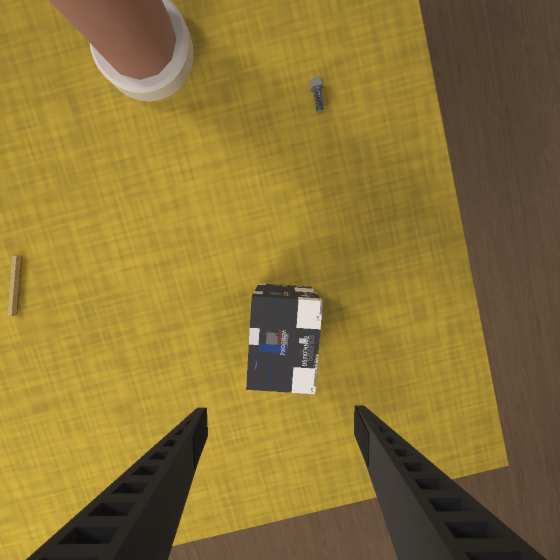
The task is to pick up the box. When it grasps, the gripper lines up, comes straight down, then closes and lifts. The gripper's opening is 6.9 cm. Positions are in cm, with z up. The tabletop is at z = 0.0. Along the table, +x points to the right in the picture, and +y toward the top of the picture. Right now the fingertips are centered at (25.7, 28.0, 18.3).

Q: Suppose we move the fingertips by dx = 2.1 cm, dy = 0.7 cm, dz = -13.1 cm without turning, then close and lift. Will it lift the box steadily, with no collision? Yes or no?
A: No
